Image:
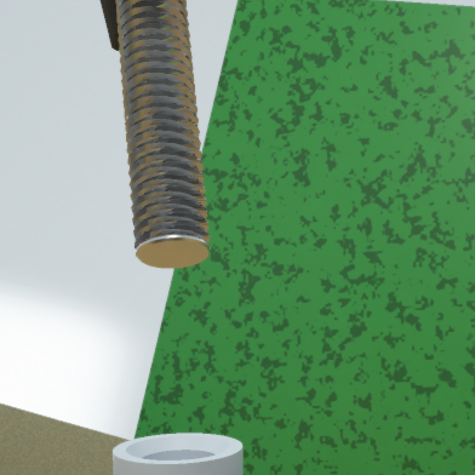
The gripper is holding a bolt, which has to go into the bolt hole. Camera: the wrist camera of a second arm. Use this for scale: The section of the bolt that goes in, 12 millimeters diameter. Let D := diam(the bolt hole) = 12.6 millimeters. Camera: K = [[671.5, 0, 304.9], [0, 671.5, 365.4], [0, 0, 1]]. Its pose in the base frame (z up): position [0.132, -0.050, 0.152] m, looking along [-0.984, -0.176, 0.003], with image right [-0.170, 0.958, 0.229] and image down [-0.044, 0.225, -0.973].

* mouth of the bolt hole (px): (178, 447)
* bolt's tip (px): (173, 255)
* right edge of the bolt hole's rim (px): (217, 445)
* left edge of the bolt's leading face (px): (135, 257)
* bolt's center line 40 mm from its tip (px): (154, 34)
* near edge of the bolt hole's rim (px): (179, 456)
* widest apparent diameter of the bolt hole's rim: 79 px
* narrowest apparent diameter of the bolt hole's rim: 18 px
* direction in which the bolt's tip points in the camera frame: [0.13, 0.97, -0.22]
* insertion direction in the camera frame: [0.00, 0.99, 0.12]
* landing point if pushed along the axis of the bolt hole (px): (178, 447)
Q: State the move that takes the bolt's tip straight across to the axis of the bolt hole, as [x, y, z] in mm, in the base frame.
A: [-0.2, 0.0, 0.0]
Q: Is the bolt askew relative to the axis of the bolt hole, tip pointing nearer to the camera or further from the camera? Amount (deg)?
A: nearer, 21°
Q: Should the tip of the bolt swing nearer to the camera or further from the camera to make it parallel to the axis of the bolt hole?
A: further
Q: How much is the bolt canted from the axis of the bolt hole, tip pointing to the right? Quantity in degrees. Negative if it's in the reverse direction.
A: 3
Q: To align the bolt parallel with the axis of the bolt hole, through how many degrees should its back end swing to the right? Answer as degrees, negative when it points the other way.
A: 3
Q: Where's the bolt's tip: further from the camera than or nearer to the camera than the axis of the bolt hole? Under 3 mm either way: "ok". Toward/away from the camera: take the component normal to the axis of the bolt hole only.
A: ok
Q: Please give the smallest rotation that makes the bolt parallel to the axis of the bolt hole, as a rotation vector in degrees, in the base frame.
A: [-11, 17, 5]
